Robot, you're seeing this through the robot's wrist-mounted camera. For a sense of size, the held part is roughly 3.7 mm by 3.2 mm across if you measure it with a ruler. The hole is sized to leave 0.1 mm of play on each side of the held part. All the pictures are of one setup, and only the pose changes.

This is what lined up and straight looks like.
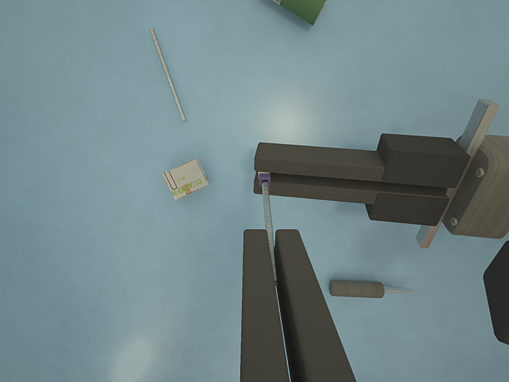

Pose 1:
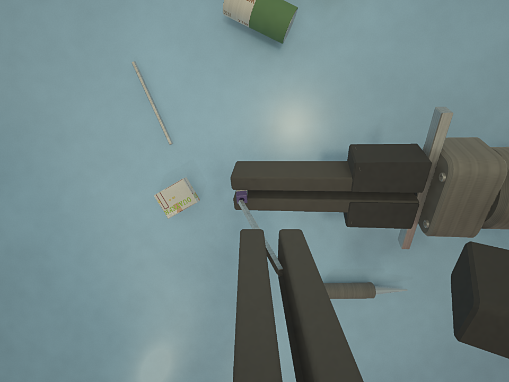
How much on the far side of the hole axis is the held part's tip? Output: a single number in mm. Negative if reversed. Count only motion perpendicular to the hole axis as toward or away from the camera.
-4
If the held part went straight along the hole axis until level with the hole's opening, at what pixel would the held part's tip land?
(241, 194)

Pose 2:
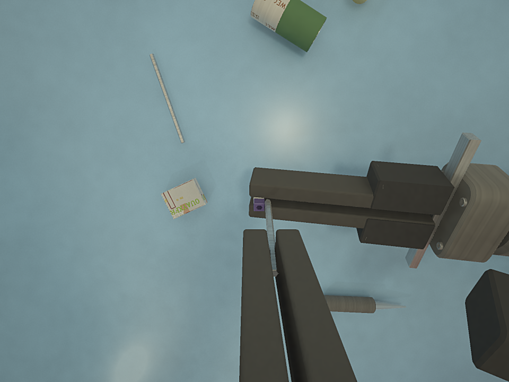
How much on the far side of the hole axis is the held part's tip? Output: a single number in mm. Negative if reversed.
-5
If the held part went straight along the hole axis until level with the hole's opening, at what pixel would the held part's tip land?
(267, 201)

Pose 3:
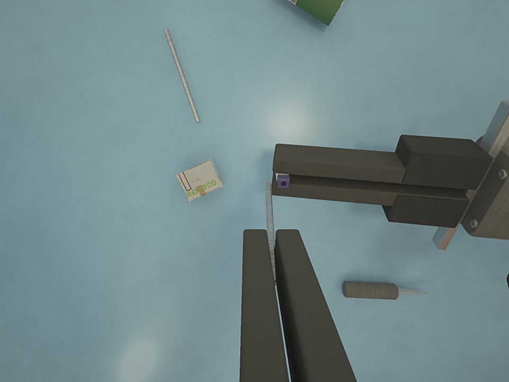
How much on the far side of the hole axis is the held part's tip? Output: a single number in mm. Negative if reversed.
-2
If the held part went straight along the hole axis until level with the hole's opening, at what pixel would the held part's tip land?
(268, 183)

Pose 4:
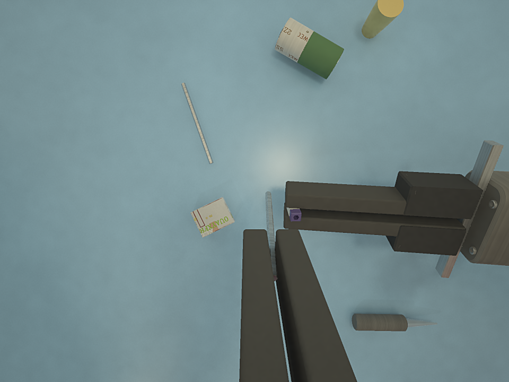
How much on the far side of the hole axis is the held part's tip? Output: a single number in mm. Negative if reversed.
-23
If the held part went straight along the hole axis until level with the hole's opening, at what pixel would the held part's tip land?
(267, 192)

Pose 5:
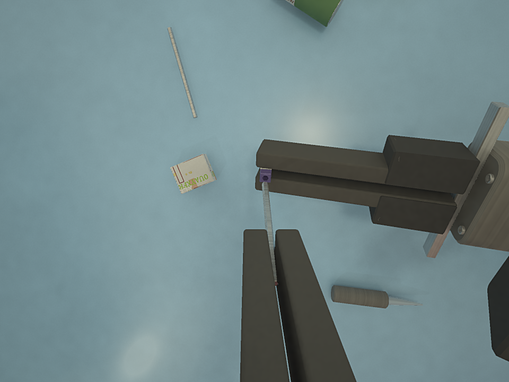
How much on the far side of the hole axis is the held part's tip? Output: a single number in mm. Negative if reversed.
2
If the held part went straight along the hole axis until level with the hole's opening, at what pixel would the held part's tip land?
(265, 181)

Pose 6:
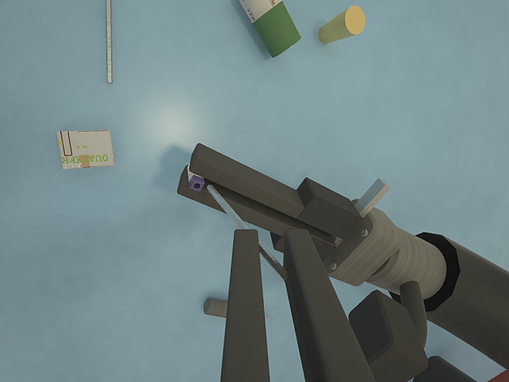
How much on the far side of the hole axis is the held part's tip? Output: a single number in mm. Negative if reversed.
2
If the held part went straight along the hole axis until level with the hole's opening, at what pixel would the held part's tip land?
(209, 186)

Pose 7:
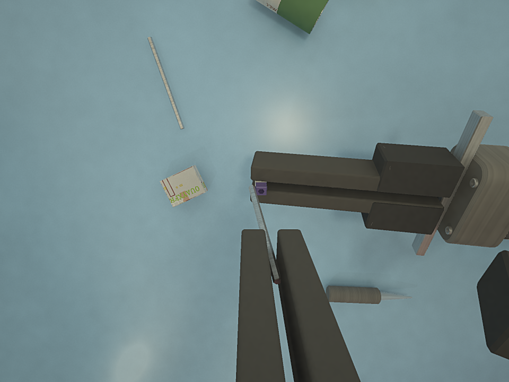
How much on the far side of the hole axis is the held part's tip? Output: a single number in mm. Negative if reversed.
-4
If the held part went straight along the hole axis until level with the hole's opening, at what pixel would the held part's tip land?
(251, 186)
